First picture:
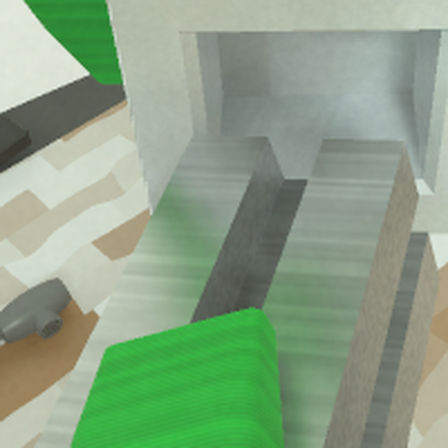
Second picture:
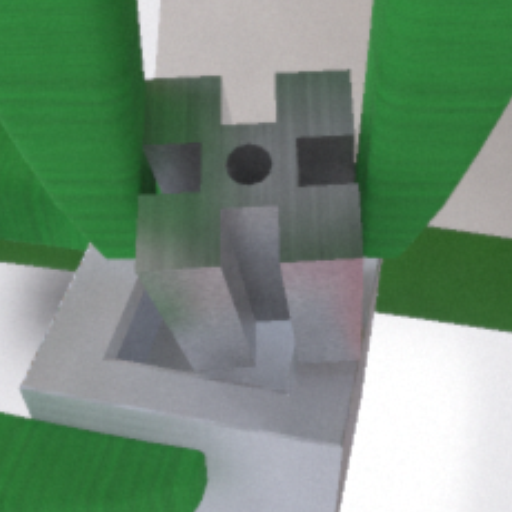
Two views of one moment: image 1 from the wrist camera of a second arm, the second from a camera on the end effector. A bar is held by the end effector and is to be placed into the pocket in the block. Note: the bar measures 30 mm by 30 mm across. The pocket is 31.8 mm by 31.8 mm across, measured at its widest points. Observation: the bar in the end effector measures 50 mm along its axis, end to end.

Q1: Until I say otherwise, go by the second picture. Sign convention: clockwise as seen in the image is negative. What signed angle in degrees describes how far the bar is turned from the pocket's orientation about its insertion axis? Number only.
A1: 14
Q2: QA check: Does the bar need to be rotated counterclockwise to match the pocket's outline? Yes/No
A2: No
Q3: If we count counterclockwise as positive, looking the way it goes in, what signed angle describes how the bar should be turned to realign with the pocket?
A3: -14°
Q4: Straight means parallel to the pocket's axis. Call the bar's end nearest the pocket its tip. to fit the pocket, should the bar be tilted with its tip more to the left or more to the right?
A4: left
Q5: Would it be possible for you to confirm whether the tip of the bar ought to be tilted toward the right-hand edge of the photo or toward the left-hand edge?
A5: It ought to be tilted toward the left-hand edge.
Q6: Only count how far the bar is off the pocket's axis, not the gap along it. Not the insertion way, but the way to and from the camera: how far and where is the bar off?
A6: 3.0 mm too close to the camera
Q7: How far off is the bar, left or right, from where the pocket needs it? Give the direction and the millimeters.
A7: 10.3 mm right
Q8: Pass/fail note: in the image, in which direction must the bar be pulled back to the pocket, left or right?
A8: Left
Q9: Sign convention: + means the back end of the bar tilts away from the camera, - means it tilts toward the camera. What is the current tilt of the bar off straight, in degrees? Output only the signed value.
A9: -15
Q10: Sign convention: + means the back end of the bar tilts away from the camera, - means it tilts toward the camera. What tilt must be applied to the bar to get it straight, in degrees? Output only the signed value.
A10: +15
